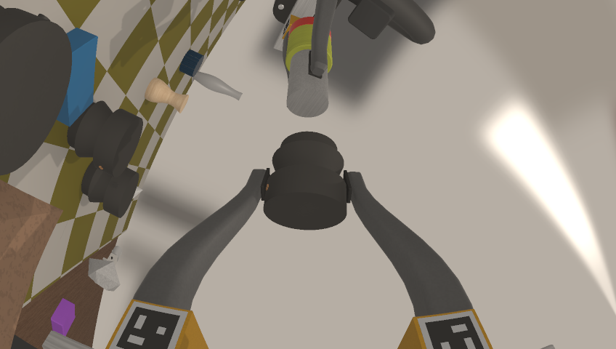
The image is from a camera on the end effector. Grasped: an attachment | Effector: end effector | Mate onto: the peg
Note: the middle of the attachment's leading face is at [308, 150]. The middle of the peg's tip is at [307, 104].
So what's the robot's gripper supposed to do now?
Swing the attachment's tail end 6° away from the camera, pivoting on its leading end. Shift the attachment 1.4 mm left and 10.6 mm toward the camera. Then guide it straight on.
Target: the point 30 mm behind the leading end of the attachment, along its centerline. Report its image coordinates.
[305, 201]
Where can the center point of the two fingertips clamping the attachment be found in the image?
[306, 175]
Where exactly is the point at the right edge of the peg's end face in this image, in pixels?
[328, 104]
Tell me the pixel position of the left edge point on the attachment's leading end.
[280, 149]
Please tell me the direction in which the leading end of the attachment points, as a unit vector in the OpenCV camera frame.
[0.05, -0.83, 0.56]
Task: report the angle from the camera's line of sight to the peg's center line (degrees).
47°
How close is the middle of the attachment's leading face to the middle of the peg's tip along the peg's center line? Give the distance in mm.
22.6 mm
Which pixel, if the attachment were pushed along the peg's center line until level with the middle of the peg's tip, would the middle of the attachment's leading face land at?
[309, 116]
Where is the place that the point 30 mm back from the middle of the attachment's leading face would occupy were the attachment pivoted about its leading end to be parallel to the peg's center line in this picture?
[307, 204]
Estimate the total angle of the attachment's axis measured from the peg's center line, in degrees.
6°
